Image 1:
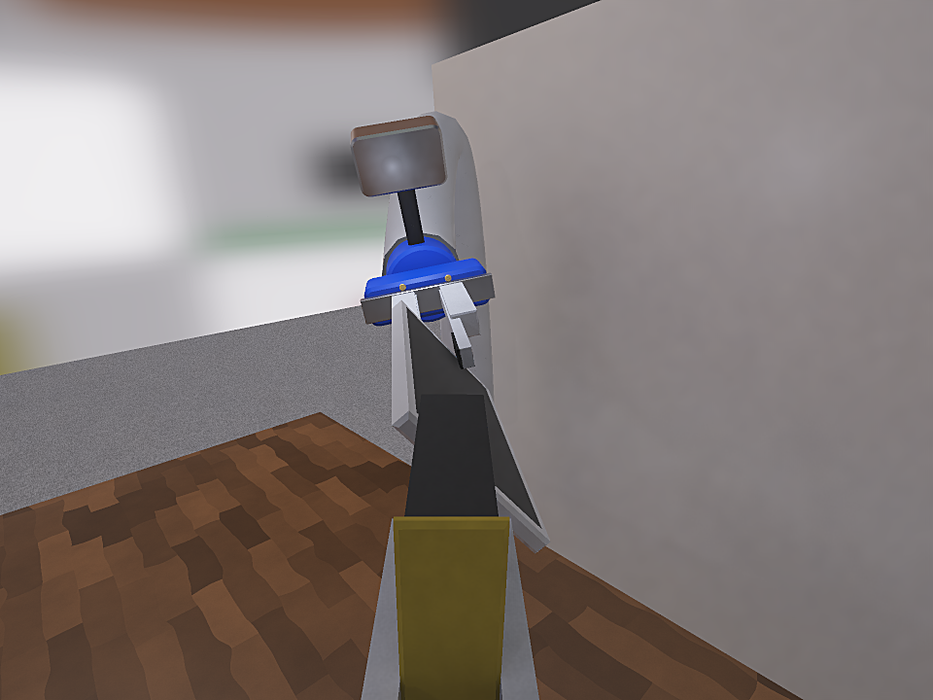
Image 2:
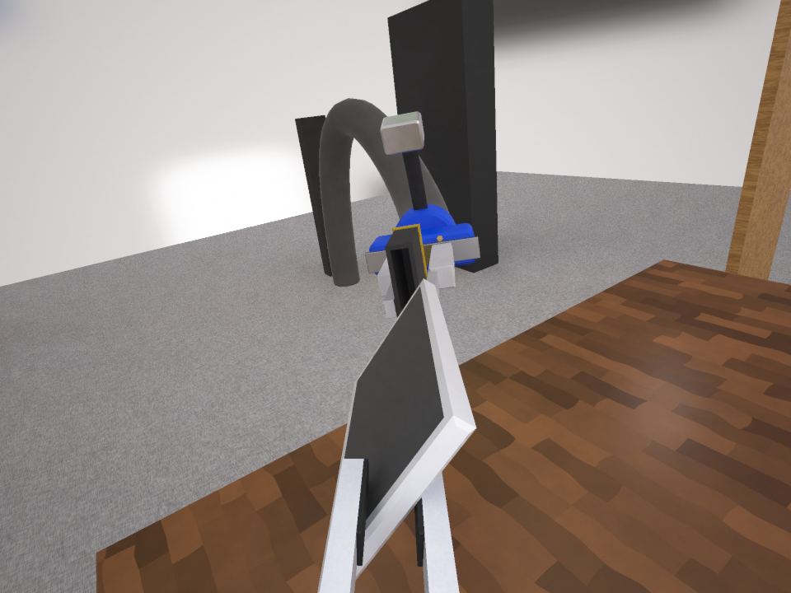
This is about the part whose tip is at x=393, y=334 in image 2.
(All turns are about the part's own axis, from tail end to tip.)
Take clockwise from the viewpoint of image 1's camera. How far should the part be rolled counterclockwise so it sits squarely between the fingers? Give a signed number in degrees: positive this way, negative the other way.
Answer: -30.7
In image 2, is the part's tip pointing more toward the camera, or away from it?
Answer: Away
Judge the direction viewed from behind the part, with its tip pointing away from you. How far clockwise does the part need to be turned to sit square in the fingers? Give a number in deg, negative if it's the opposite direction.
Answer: -30.7
